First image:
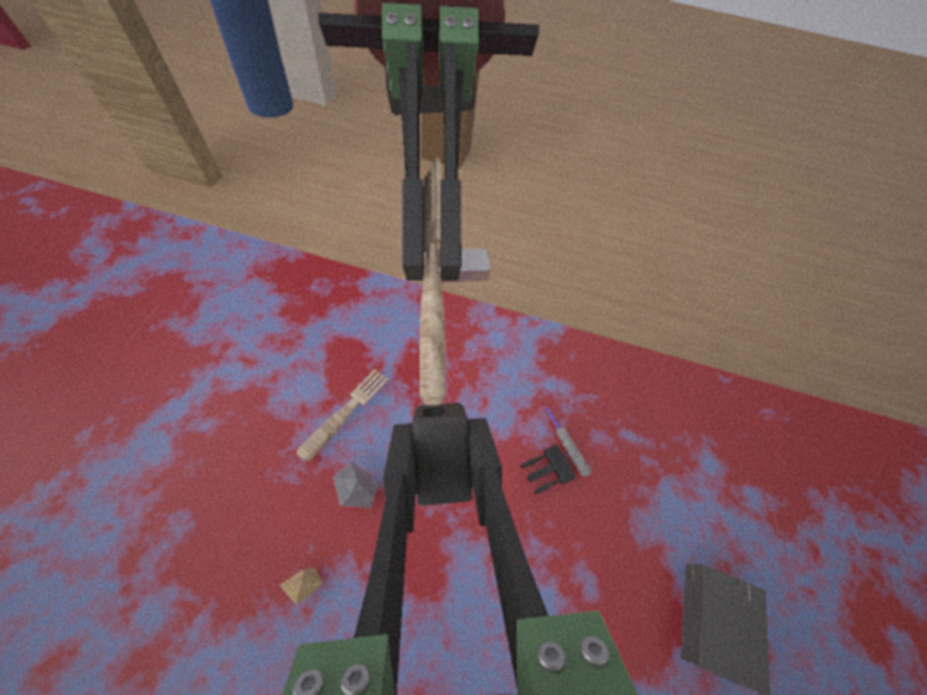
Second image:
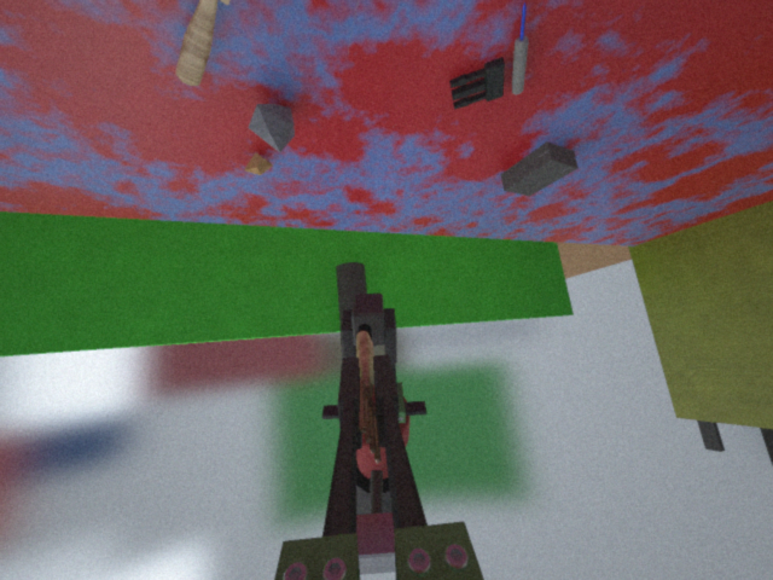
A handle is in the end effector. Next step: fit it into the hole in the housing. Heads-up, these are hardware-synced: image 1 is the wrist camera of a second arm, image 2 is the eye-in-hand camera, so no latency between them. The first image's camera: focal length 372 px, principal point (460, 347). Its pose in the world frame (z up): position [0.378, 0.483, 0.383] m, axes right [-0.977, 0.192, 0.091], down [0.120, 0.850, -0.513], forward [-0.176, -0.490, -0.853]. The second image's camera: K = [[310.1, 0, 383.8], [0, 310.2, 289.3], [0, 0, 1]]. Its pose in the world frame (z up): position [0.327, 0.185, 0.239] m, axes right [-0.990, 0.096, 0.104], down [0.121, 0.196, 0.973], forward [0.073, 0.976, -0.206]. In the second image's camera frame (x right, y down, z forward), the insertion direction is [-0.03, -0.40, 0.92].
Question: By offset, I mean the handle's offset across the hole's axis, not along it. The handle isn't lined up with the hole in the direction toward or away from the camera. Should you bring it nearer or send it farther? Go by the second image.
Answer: Nearer
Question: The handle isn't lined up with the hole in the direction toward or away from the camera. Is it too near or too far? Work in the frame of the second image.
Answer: Too far
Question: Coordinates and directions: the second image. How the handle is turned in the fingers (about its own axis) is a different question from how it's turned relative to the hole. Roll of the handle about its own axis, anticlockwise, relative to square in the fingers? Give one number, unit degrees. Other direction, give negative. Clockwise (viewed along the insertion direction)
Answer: 20
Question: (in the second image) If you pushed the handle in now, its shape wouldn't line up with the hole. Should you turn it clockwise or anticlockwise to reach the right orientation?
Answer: Turn it clockwise.
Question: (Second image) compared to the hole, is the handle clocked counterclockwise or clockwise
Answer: counterclockwise
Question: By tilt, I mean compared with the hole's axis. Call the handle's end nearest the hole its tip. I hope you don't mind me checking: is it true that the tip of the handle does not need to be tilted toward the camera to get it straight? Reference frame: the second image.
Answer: No
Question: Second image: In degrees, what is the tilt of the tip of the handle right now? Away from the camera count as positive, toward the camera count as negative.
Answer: +10°
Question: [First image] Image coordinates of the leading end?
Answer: (432, 403)
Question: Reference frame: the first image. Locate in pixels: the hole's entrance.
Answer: (433, 411)
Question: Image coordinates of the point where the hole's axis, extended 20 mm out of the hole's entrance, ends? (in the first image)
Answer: (430, 368)
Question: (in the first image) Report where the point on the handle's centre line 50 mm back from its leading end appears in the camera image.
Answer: (432, 295)
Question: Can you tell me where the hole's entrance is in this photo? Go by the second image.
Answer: (364, 333)
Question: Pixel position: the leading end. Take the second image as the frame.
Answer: (364, 338)
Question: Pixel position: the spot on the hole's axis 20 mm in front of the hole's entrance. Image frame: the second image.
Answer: (364, 348)
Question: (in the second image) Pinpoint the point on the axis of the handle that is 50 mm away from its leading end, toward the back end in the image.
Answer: (366, 371)
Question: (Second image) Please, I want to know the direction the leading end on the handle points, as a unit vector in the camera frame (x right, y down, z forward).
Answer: [-0.08, -0.24, 0.97]
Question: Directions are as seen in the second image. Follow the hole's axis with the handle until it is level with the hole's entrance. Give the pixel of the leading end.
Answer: (364, 335)
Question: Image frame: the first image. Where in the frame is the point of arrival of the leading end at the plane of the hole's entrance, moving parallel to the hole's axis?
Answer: (433, 412)
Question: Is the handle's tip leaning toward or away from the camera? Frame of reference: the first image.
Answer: It's leaning toward the camera.
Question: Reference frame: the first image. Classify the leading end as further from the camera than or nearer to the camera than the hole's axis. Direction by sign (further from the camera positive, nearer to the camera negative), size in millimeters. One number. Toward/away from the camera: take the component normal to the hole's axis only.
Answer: -2.0
